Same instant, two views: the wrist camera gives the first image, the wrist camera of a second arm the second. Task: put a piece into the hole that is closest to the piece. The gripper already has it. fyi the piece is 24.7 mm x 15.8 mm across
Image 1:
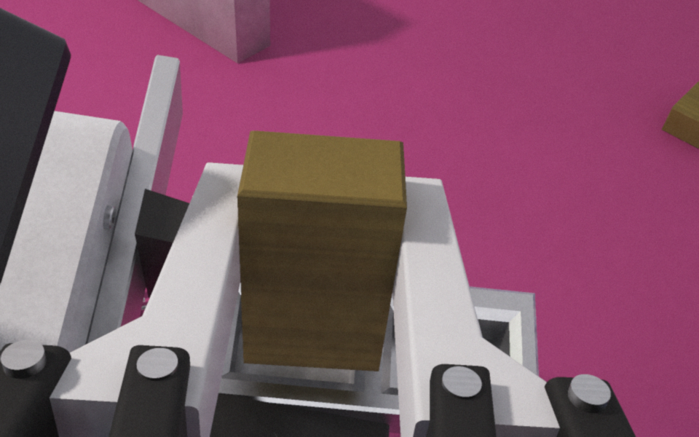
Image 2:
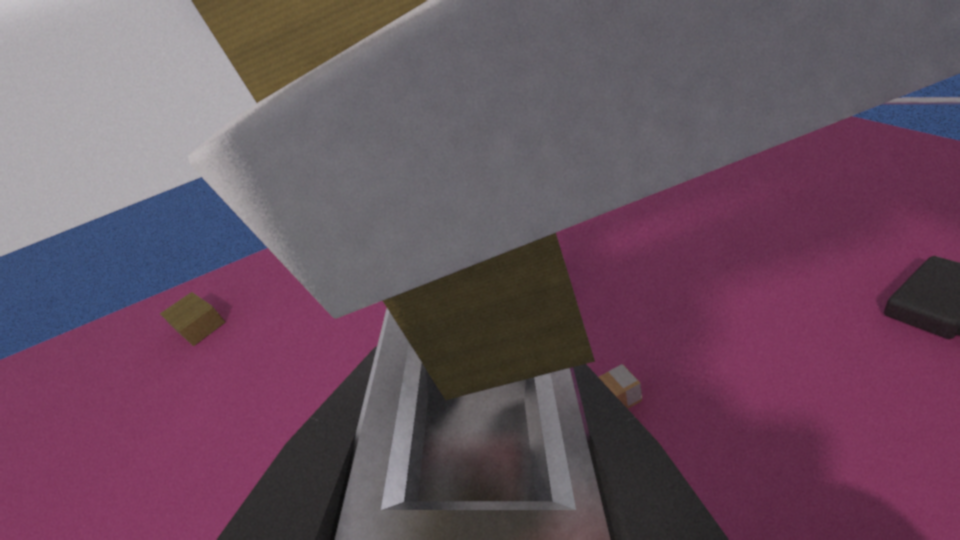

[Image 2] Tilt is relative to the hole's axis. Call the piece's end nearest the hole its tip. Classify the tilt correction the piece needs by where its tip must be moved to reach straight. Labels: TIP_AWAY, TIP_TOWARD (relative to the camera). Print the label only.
TIP_TOWARD

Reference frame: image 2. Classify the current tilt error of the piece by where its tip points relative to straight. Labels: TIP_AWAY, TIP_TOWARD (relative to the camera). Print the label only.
TIP_AWAY

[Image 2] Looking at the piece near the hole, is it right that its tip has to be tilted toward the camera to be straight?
Yes

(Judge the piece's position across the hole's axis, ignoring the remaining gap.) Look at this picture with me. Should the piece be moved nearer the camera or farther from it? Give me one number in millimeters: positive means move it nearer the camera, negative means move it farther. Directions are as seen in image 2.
+3 mm

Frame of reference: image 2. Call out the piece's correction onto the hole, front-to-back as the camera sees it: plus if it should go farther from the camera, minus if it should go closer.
-3 mm

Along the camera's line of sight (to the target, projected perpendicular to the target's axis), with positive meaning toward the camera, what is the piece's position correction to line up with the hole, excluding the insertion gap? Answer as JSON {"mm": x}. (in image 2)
{"mm": 3}

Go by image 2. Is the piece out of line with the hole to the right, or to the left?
right

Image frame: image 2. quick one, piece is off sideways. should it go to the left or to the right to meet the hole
to the left

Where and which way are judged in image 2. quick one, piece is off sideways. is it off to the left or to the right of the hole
to the right

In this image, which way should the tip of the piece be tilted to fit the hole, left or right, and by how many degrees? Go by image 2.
Left, 20 degrees

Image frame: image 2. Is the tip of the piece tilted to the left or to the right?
The tip is tilted to the right.

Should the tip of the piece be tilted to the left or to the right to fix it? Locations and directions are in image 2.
The tip should be tilted to the left.
